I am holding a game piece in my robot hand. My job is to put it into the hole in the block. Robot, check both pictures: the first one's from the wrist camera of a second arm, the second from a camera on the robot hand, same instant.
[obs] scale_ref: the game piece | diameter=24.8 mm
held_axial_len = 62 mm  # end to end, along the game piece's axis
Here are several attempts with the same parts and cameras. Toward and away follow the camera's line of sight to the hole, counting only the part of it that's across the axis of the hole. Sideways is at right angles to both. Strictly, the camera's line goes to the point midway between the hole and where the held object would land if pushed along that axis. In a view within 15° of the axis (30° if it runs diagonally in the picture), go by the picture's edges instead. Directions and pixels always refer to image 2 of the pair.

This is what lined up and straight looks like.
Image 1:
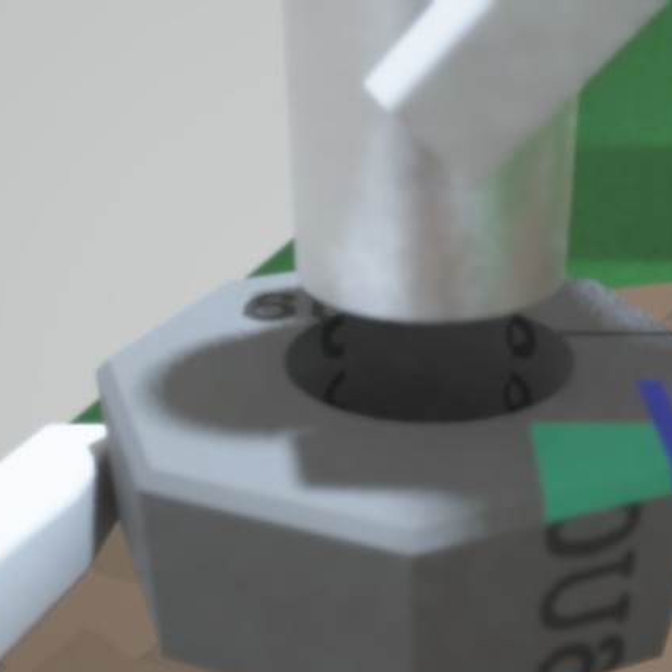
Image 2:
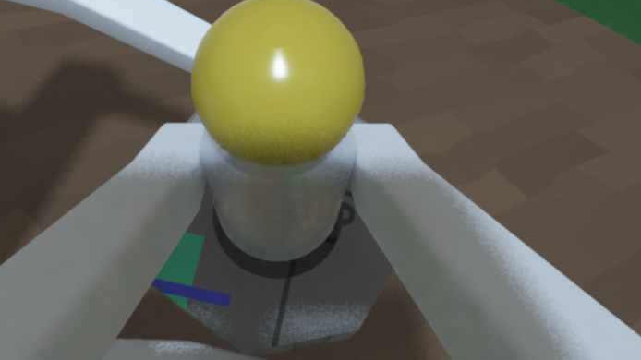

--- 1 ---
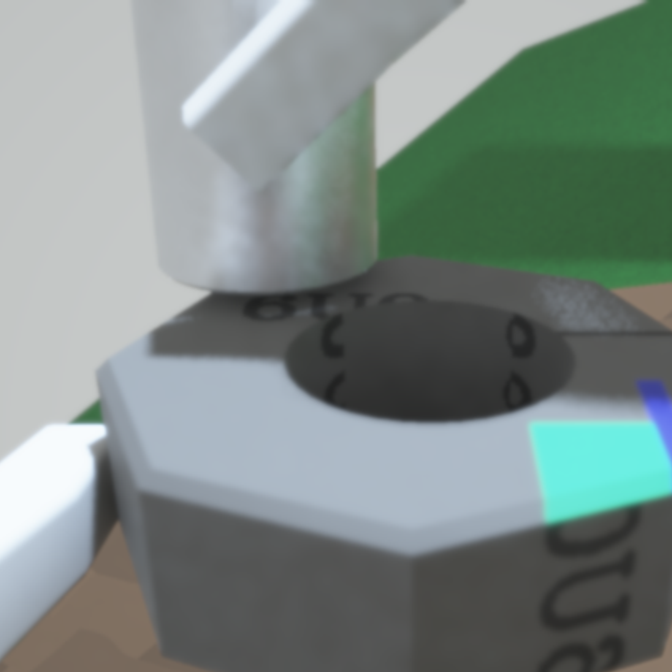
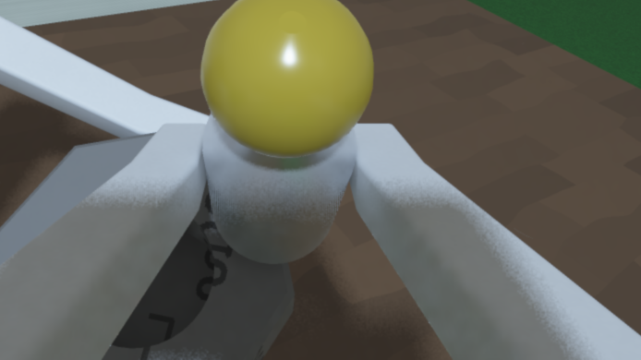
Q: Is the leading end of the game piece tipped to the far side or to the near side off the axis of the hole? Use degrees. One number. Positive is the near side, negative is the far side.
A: -1
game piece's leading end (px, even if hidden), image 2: (273, 203)
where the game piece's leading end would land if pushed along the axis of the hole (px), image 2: (273, 205)
